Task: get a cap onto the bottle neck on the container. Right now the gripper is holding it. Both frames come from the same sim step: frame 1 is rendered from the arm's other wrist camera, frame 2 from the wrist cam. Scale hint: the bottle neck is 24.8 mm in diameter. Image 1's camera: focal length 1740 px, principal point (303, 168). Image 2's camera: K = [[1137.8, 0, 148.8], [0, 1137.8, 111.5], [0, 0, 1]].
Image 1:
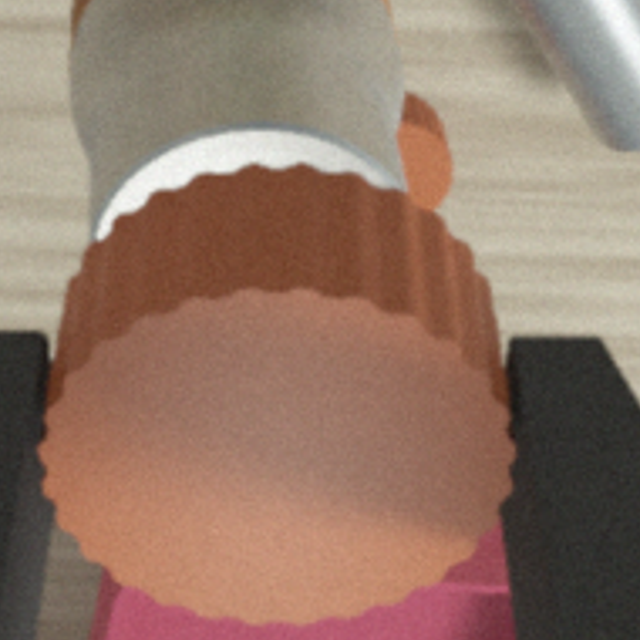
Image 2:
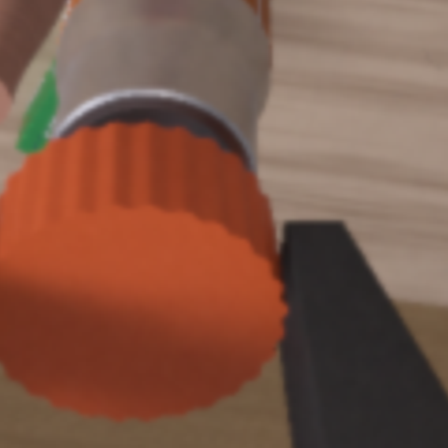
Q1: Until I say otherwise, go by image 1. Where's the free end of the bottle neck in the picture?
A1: (253, 259)
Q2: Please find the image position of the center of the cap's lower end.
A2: (279, 337)
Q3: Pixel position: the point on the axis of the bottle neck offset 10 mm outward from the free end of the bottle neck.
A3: (262, 350)
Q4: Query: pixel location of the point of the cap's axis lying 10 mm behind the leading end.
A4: (278, 438)
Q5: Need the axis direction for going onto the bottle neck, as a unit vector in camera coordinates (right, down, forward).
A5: [-0.08, -0.60, 0.79]
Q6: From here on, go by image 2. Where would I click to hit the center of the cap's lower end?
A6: (133, 234)
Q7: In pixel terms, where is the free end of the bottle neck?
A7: (150, 179)
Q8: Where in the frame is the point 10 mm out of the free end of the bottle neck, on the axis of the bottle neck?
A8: (143, 237)
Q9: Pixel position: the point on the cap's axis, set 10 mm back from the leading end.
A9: (132, 301)
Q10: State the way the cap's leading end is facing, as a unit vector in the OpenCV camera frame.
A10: [-0.01, -0.59, 0.81]
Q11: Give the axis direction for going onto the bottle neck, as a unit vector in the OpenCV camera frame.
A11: [0.07, -0.58, 0.81]
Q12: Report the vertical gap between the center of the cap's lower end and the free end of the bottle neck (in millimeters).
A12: 9 mm
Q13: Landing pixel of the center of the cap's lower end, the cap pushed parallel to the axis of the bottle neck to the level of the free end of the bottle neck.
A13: (139, 182)
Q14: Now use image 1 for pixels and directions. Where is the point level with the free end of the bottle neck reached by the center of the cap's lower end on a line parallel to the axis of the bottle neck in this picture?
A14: (269, 254)
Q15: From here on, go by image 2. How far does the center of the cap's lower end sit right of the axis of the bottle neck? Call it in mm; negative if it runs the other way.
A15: -1
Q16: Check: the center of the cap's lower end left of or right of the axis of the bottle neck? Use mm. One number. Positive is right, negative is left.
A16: -1
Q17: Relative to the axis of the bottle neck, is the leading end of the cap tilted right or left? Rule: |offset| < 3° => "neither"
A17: left
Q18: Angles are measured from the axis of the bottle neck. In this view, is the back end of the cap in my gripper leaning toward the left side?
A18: No
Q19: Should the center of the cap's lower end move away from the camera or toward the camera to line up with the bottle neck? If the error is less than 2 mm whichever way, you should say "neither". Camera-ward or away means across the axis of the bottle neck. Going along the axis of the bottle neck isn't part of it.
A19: neither
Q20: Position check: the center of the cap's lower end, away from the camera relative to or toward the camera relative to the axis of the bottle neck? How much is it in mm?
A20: away, 1 mm
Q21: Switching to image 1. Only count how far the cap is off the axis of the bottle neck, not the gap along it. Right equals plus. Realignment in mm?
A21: -1 mm
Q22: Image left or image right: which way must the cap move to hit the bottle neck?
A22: Image left
